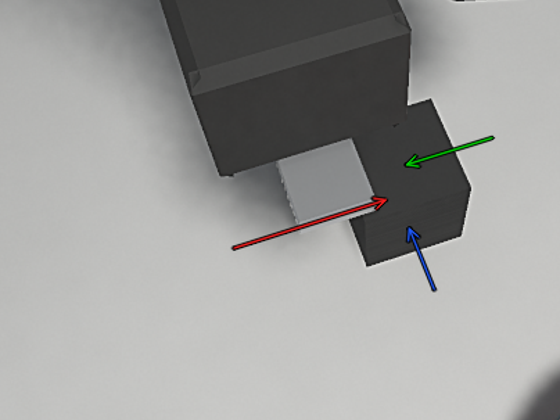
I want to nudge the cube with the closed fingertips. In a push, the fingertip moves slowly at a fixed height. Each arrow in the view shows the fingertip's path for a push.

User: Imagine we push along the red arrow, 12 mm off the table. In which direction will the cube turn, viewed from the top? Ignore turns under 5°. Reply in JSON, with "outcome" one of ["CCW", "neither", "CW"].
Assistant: {"outcome": "neither"}

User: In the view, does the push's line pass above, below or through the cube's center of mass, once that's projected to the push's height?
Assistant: Through it

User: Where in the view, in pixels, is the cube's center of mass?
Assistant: (398, 185)

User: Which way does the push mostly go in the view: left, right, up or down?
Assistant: right

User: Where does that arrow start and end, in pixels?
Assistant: From (233, 248) to (385, 200)
